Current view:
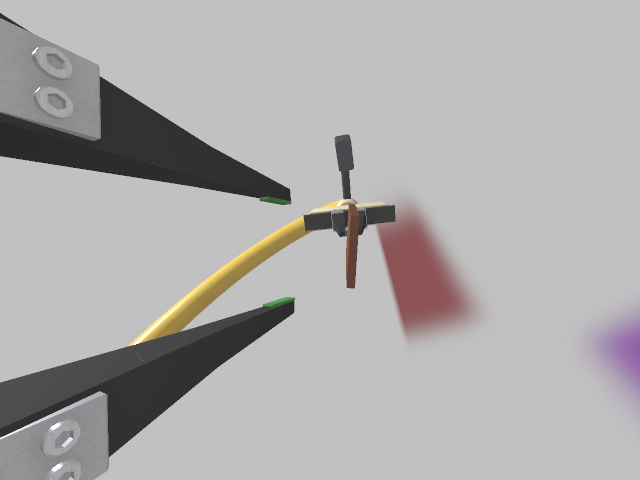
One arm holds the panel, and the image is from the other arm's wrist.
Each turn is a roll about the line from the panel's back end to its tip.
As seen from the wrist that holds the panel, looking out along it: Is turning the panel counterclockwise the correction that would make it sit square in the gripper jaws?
No
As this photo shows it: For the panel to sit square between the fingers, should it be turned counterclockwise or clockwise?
Counterclockwise
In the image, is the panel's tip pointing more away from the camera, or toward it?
Toward
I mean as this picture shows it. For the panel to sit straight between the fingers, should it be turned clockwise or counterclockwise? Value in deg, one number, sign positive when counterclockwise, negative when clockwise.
+9
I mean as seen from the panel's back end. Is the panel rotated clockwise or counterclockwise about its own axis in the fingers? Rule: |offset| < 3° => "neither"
Counterclockwise
